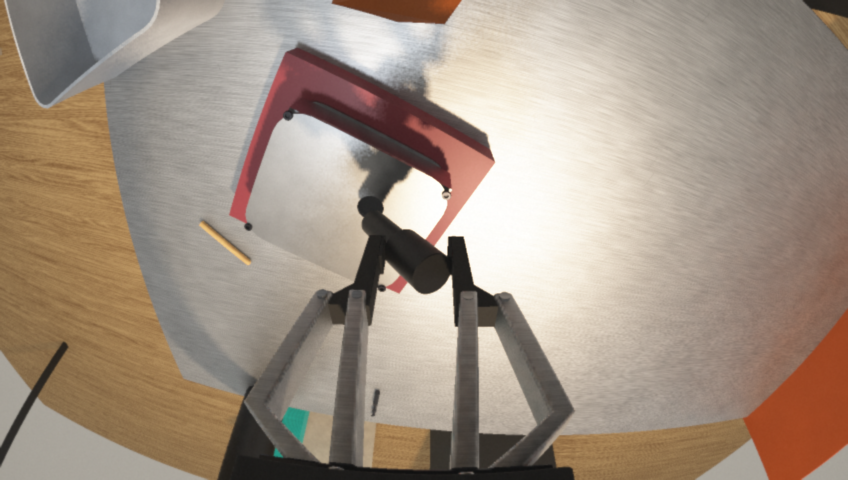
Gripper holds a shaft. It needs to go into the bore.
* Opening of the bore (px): [370, 207]
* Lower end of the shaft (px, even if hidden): [372, 222]
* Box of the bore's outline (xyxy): [357, 195, 383, 219]
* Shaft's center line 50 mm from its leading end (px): [414, 258]
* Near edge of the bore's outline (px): [373, 196]
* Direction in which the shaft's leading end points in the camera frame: [-0.52, -0.40, 0.75]
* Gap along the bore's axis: 0.015 m
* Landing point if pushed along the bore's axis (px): [375, 209]
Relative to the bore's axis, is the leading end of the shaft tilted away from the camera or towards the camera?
Away
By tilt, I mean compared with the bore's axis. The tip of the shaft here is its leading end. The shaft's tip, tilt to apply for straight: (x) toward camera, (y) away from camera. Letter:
x
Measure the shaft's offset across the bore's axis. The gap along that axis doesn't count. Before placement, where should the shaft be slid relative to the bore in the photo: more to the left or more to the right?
It should be slid more to the left.
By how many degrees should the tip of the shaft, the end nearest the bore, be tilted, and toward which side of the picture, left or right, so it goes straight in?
29° to the right
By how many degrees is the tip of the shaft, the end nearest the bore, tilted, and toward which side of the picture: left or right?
29° to the left
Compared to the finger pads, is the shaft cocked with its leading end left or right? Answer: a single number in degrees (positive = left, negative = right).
32
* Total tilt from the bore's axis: 33°
